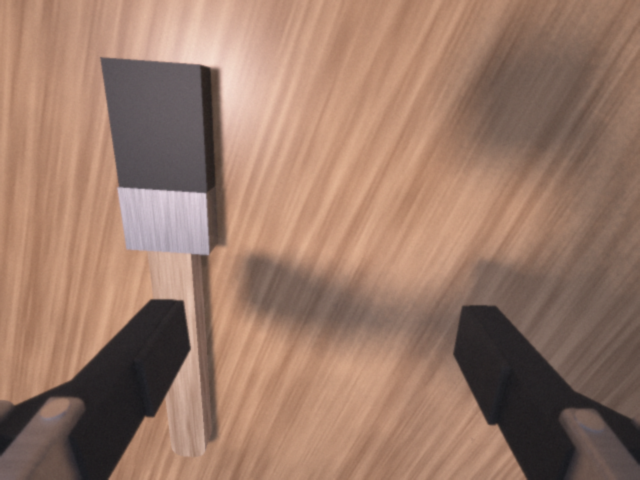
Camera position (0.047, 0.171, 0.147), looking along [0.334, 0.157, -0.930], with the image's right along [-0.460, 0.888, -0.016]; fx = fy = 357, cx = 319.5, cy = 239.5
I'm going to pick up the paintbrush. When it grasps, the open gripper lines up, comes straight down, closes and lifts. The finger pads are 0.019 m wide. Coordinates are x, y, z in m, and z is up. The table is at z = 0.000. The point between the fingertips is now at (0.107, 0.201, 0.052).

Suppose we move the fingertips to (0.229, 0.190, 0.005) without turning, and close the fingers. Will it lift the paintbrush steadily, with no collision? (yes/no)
yes
